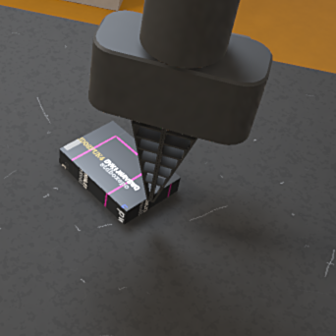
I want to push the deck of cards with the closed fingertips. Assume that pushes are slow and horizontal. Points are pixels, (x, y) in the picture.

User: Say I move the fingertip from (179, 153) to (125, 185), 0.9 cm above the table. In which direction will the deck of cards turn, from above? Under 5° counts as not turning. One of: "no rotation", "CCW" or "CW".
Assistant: CW
